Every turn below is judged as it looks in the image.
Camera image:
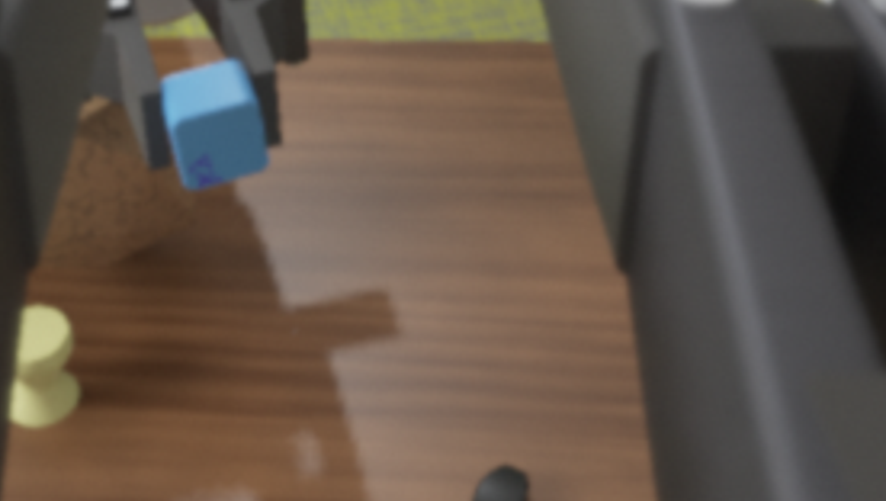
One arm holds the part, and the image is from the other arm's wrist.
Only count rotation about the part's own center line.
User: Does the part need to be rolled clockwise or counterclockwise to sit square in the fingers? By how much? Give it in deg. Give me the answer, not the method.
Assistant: clockwise, 6 degrees
